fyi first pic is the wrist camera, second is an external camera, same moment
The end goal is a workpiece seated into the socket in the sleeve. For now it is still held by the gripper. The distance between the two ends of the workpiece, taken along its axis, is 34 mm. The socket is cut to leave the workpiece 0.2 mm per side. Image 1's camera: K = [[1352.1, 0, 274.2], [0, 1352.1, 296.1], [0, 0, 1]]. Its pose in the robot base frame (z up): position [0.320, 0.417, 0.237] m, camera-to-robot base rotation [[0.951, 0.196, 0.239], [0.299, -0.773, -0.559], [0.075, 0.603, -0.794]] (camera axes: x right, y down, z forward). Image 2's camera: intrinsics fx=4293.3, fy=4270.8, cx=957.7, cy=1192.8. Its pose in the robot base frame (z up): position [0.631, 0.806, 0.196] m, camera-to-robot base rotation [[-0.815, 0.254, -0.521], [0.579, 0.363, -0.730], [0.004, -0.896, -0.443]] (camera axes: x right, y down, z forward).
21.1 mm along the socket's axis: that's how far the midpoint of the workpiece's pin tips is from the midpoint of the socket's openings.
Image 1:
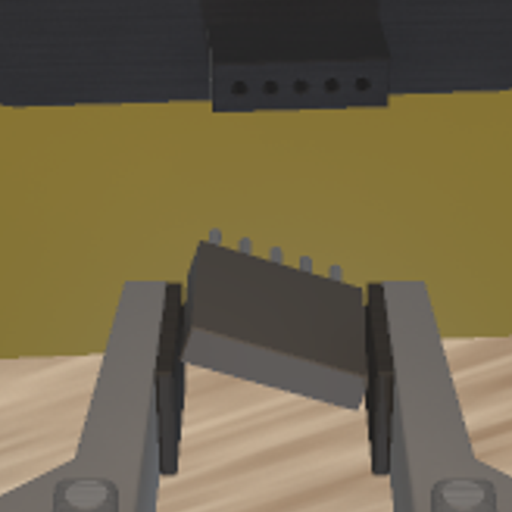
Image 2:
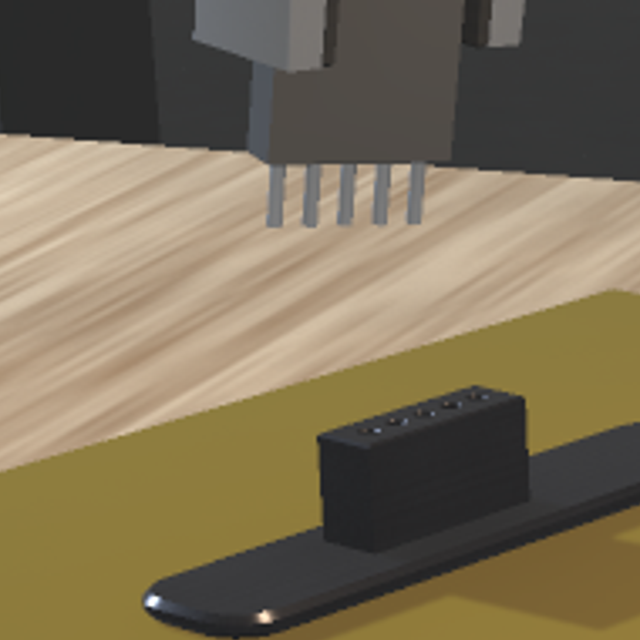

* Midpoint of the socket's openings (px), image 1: (301, 86)
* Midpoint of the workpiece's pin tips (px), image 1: (275, 252)
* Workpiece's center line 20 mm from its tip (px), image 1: (275, 317)
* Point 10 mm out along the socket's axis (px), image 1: (307, 116)
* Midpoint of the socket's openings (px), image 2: (422, 414)
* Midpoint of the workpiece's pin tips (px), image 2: (344, 224)
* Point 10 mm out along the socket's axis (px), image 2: (418, 338)
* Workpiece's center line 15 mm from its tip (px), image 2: (353, 111)
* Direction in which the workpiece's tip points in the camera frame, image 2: [-0.14, 0.88, 0.45]
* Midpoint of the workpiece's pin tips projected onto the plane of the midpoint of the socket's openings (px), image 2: (353, 381)
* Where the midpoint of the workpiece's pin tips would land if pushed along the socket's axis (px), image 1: (266, 181)

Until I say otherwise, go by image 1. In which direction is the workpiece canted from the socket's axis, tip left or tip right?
Right

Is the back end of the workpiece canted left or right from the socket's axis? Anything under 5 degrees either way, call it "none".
none

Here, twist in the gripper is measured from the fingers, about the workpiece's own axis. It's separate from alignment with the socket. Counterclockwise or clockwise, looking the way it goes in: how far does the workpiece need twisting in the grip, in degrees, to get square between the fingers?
counterclockwise, 19 degrees

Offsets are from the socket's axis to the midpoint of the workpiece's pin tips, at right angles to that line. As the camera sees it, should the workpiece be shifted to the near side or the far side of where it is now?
the near side

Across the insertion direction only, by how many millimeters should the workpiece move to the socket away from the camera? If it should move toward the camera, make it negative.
-17.2 mm

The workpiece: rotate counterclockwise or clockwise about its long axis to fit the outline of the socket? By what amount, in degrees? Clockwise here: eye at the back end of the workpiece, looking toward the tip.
19 degrees counterclockwise

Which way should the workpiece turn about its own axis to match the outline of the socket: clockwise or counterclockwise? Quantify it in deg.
19 degrees counterclockwise

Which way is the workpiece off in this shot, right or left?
It's off to the left.

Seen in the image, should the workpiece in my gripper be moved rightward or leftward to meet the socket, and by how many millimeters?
Rightward, 8.3 mm

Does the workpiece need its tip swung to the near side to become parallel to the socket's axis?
Yes

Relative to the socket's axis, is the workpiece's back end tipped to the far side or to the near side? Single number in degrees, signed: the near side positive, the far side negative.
7

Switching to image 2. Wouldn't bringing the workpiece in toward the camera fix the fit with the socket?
Yes

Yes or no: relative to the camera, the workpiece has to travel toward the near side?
Yes
